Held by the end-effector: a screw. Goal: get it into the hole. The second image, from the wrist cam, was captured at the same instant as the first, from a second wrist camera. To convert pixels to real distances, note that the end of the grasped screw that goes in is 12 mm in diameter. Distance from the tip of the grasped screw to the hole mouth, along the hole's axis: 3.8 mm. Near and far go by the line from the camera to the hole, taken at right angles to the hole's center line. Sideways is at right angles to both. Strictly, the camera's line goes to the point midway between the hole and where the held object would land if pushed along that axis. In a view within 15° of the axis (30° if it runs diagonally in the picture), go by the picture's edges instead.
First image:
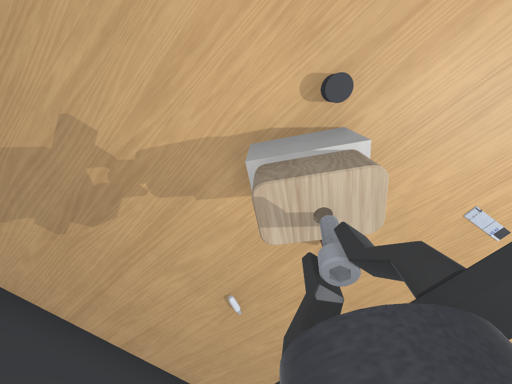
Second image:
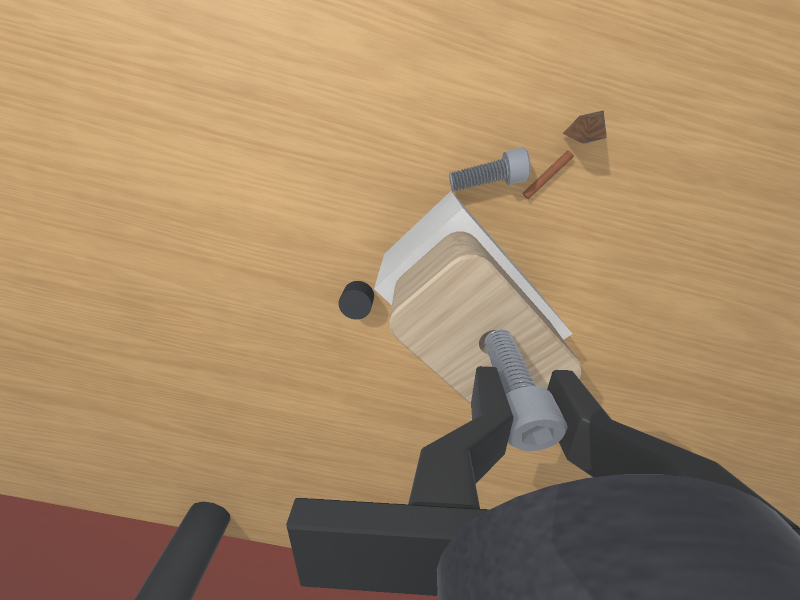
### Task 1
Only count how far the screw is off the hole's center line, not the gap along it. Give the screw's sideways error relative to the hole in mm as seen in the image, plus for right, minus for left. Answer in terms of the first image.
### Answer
+1.6 mm
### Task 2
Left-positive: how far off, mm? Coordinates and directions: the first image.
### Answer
-1.6 mm
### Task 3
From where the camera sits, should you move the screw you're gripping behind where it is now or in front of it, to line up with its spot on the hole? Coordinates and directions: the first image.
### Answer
In front
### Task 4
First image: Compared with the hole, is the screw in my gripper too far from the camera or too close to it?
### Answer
It's too far from the camera.
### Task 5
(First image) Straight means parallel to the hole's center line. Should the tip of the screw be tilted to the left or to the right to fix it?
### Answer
The tip should be tilted to the left.
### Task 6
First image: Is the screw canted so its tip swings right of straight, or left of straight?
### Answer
Right
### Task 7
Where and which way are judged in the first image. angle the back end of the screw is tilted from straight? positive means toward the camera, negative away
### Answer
+5.0°
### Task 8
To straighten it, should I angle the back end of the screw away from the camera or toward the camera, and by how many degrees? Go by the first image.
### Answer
Away from the camera, 5.0 degrees
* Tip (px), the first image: (328, 222)
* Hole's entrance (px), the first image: (323, 215)
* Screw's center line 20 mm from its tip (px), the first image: (332, 241)
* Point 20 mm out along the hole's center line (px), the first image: (331, 234)
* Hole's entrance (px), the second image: (494, 342)
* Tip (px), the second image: (498, 339)
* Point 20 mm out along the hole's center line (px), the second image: (505, 372)
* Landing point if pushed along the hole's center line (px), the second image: (496, 334)
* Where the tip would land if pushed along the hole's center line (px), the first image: (327, 219)
